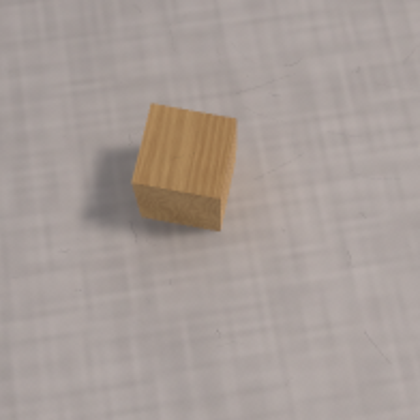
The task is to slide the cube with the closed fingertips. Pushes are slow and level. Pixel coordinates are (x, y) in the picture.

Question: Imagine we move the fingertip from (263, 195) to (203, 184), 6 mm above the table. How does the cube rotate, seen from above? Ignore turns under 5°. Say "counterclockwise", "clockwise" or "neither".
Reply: neither
